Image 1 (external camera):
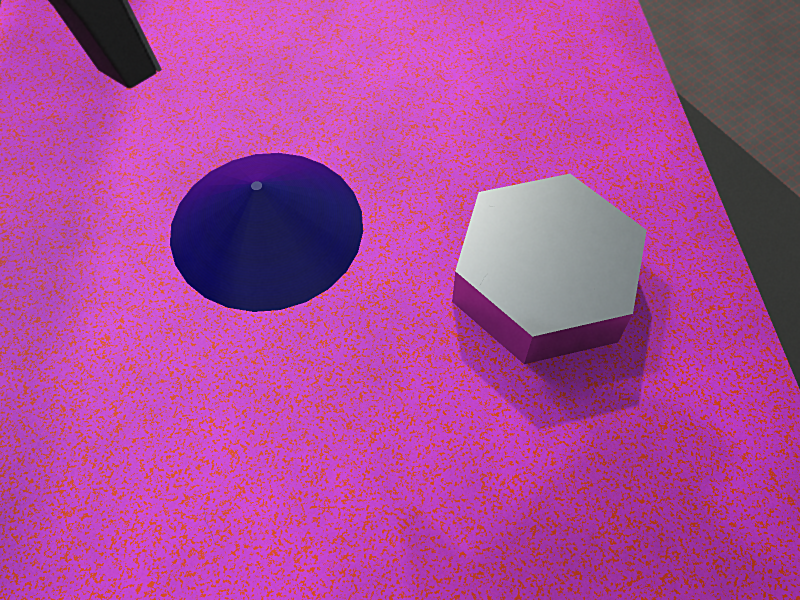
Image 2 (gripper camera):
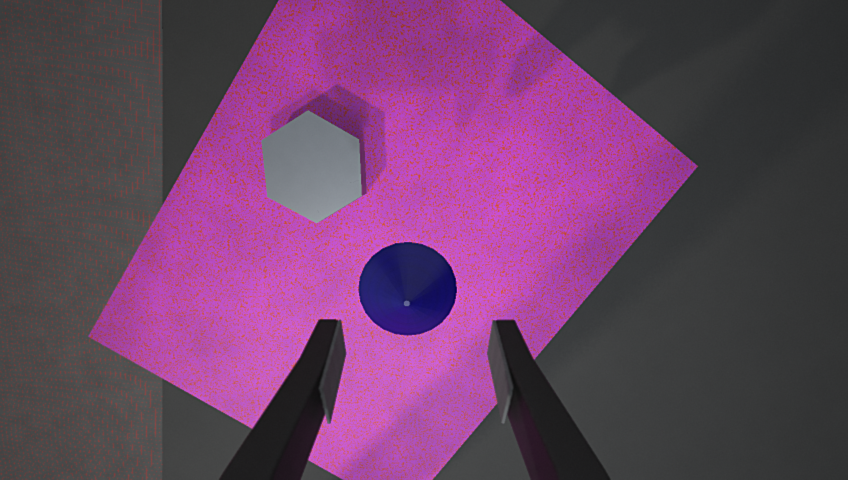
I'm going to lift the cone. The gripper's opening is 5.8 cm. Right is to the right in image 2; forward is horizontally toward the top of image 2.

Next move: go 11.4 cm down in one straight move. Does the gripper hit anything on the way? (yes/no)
no
